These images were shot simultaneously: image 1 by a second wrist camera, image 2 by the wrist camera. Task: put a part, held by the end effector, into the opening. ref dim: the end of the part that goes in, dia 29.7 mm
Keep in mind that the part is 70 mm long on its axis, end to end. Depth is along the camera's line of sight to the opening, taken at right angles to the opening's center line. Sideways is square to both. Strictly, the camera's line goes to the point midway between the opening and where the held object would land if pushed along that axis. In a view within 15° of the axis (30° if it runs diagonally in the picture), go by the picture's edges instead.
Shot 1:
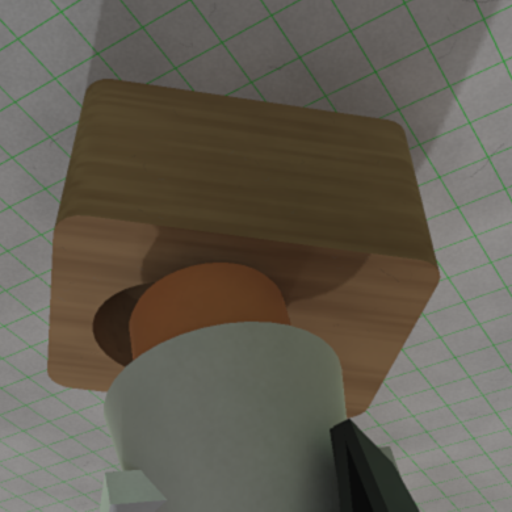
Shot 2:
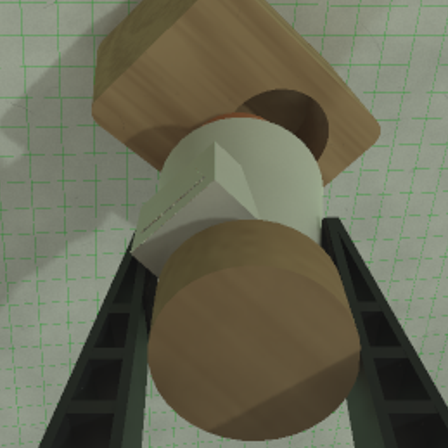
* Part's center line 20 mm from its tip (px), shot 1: [225, 403]
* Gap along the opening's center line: 3 mm
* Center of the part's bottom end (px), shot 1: [206, 313]
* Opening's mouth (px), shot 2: [276, 138]
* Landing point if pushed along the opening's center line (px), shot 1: [206, 301]
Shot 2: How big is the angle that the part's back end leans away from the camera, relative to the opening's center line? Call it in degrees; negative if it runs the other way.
-9.2
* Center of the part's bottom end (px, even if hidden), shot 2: [237, 158]
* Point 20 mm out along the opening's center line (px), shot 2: [295, 179]
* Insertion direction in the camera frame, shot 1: [0.03, -0.69, 0.72]
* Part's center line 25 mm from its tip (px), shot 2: [241, 206]
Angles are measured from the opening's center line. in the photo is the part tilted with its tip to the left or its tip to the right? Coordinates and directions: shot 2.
right
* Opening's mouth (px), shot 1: [171, 333]
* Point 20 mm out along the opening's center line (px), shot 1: [164, 420]
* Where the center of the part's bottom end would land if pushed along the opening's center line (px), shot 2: [235, 153]
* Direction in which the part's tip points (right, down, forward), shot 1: [-0.16, -0.68, 0.71]
